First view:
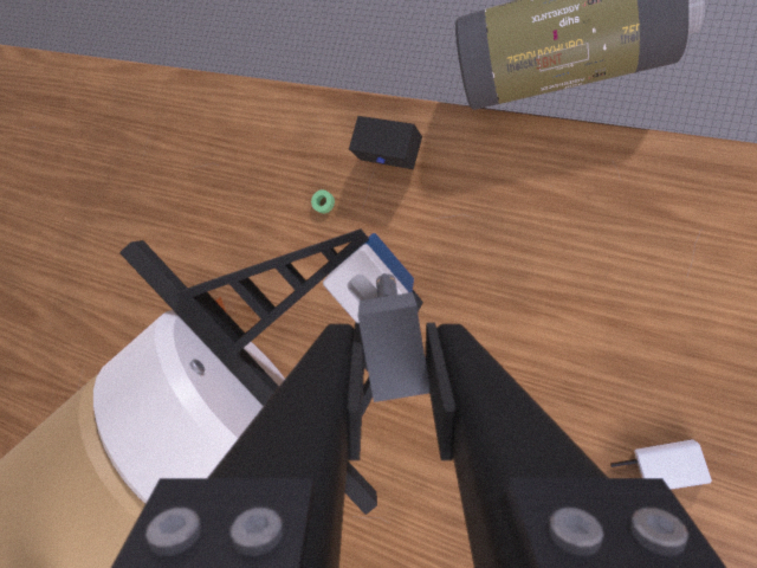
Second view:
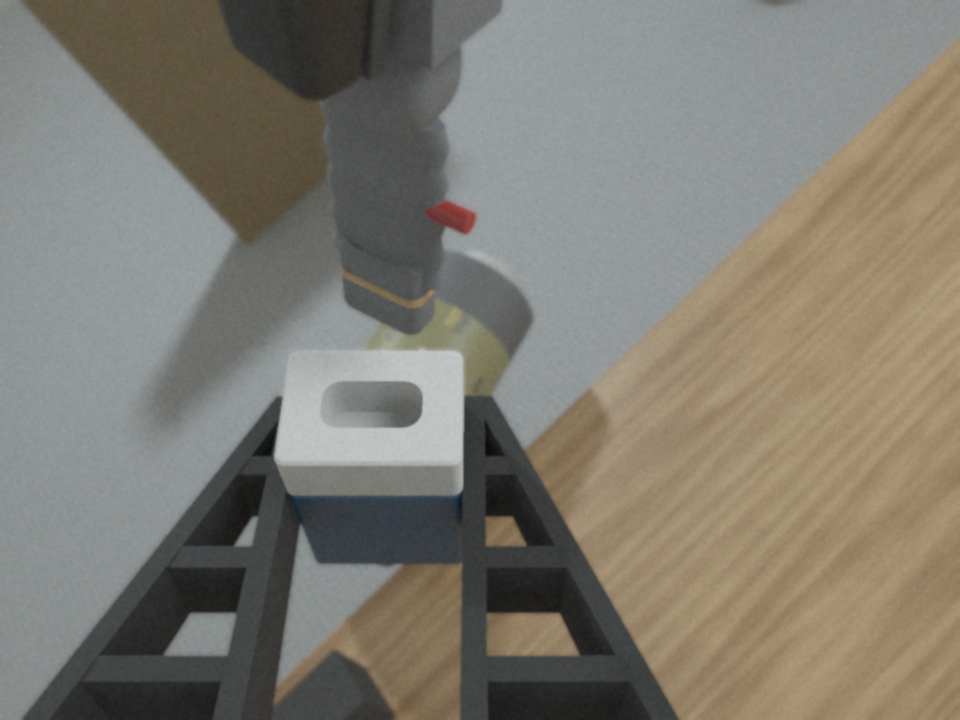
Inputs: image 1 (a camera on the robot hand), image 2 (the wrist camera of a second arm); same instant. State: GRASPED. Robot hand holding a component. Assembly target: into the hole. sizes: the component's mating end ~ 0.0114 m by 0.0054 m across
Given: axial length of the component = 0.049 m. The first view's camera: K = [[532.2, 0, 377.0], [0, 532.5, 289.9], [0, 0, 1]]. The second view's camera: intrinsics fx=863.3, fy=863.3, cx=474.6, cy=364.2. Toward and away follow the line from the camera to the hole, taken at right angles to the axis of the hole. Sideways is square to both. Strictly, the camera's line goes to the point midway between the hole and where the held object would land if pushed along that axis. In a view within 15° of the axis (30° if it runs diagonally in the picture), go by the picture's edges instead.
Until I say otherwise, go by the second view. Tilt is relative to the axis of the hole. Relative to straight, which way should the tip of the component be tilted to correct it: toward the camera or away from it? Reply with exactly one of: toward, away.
away
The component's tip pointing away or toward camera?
toward
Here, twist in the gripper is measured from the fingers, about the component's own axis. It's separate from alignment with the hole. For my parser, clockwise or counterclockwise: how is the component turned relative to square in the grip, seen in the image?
counterclockwise
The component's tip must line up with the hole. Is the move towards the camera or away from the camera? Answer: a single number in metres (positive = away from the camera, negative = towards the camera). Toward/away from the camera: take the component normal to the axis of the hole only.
-0.0070
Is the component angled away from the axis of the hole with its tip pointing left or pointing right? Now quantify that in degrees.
left, 4°
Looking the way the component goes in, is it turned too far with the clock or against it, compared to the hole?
With it
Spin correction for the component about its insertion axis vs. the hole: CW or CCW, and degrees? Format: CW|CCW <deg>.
CCW 31
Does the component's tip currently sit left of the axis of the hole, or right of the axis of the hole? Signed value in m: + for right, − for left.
0.0040
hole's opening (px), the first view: (366, 294)
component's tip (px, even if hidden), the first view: (388, 293)
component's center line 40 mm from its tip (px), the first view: (393, 339)
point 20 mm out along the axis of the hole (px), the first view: (357, 313)
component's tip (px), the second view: (388, 307)
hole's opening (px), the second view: (371, 404)
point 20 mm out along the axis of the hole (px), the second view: (353, 306)
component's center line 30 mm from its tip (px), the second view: (382, 92)
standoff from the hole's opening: 0.0101 m
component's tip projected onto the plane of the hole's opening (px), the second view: (395, 355)
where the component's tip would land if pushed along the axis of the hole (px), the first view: (390, 285)
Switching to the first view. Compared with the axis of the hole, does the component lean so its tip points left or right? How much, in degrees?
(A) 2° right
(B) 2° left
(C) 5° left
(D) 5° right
C
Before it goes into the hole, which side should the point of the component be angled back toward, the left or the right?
It should be angled back toward the right.
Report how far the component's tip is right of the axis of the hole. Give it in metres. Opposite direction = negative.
0.0059
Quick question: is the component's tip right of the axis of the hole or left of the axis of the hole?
right
